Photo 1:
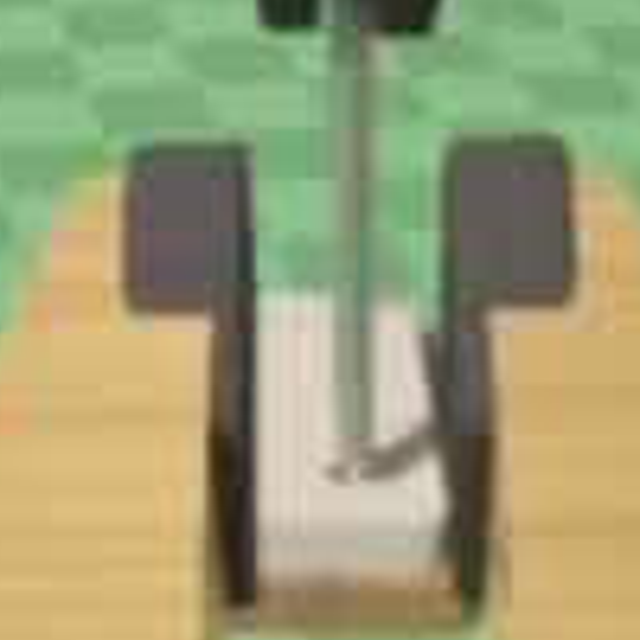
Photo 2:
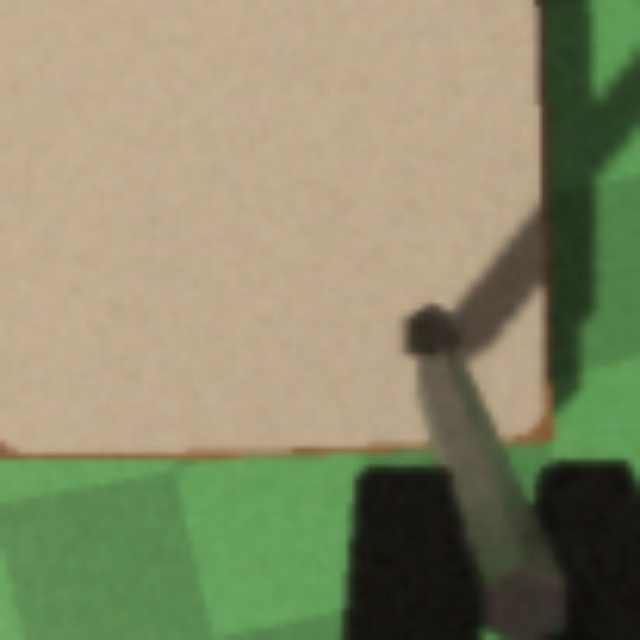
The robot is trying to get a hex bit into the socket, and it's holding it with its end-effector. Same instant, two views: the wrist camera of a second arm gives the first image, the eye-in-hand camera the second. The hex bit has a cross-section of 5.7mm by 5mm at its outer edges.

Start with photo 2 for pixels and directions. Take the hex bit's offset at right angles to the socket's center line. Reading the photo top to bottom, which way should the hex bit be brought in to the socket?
Toward the top
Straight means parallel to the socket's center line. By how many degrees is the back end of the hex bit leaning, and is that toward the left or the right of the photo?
4.4°, toward the left.
